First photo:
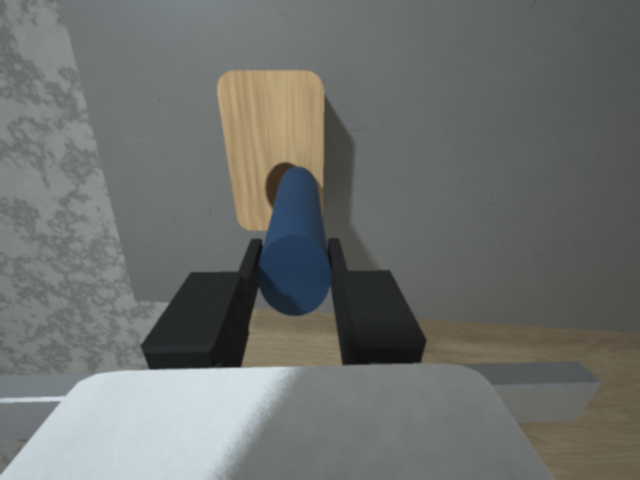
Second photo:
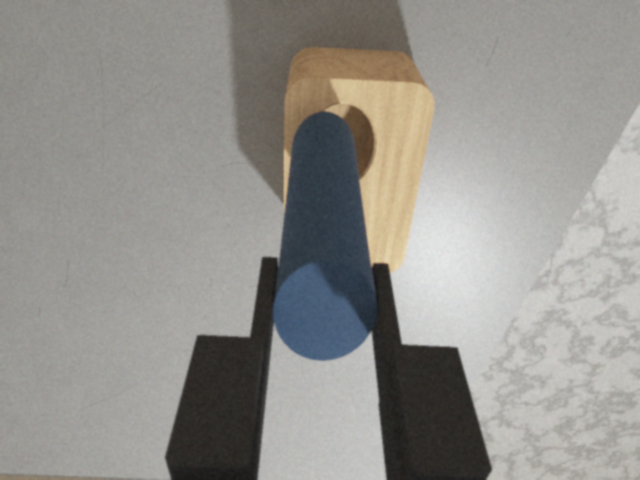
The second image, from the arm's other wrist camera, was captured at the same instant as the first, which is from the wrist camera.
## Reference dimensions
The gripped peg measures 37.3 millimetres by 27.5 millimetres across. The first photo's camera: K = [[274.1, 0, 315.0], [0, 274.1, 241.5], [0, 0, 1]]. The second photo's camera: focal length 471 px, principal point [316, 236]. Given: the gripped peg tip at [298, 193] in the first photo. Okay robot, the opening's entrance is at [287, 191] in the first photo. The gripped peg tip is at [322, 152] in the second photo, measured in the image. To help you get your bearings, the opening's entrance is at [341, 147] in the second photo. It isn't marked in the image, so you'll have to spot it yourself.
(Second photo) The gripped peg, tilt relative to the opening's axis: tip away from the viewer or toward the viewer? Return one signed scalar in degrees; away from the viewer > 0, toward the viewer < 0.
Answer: 0
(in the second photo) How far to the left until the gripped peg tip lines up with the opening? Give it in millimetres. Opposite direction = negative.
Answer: -8.1
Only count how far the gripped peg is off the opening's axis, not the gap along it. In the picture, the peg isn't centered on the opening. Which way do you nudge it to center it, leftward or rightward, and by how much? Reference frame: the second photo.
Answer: Rightward, 8.1 mm
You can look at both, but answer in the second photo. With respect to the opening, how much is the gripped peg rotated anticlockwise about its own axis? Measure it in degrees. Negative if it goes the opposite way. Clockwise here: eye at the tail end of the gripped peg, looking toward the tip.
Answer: -1
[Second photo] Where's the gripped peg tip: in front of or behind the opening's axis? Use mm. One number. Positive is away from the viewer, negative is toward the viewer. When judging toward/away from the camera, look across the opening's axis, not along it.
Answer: -0.6
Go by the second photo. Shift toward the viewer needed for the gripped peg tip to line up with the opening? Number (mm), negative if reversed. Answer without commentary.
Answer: -0.6
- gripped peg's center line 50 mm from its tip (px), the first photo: [297, 224]
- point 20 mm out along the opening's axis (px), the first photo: [285, 201]
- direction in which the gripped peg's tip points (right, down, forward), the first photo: [-0.04, -0.48, 0.88]
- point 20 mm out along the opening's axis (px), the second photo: [342, 168]
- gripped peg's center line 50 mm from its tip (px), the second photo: [323, 215]
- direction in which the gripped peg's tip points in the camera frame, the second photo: [0.01, -0.59, 0.81]
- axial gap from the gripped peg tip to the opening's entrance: 5.3 mm
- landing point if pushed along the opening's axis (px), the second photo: [322, 147]
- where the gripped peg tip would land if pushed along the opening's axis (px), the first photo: [298, 191]
